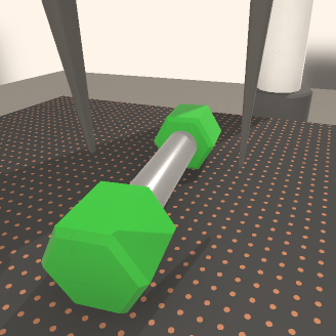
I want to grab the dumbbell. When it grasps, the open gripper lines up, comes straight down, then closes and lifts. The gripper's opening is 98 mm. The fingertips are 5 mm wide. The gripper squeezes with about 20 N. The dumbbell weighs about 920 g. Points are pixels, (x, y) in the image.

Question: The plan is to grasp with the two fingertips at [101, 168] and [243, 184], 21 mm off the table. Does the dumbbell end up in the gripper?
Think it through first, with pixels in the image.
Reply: Way in: clear.
The fingers overlap it by 13 mm from their tips.
Width at the pads: 23 mm
Once gripped, the pads press on it head-on.
Weight: about 920 g
Center of mass: [162, 173], 1 mm horizontally from the middle of where it's gripped
The pads can hold that.
Answer: Yes
